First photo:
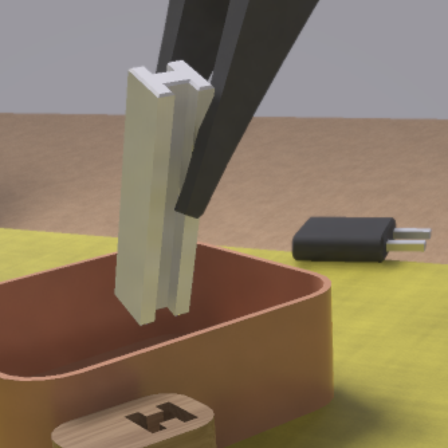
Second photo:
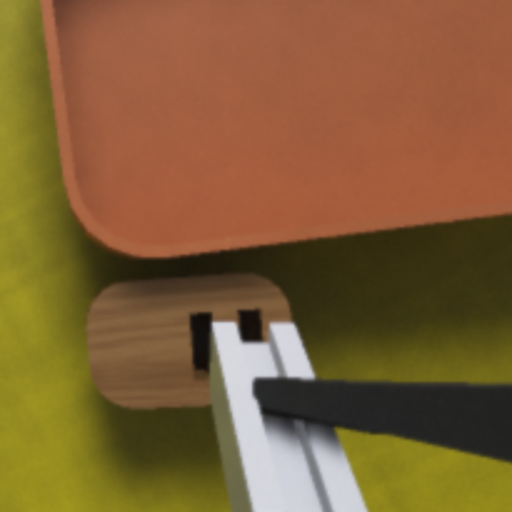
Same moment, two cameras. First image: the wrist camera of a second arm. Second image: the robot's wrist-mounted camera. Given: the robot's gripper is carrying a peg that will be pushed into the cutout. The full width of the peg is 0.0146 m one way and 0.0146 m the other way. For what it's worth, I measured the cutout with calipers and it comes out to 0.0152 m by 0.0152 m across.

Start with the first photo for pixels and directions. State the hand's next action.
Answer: Tilt the peg's rear end 8° left and 19° away from the camera, pivoting on its tip. Turn it 4° counterclockwise, as seen from its rear end. Then slide it straight in.

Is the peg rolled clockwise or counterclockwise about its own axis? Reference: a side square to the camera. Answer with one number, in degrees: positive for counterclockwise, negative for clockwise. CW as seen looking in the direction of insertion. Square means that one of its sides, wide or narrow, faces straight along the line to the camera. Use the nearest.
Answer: +31
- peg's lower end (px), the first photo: [151, 304]
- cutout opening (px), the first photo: [161, 417]
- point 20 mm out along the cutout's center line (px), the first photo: [154, 349]
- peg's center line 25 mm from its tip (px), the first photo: [158, 225]
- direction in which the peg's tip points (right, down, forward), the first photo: [-0.09, 0.76, 0.65]
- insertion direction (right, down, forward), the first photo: [0.07, 0.93, 0.37]
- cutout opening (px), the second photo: [227, 345]
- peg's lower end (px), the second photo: [250, 356]
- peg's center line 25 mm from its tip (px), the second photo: [267, 419]
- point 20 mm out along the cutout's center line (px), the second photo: [240, 351]
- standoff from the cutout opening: 32.9 mm
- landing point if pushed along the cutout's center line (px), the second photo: [227, 345]
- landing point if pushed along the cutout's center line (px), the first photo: [161, 417]

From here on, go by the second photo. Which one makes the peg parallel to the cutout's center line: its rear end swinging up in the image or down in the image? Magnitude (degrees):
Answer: 21° up
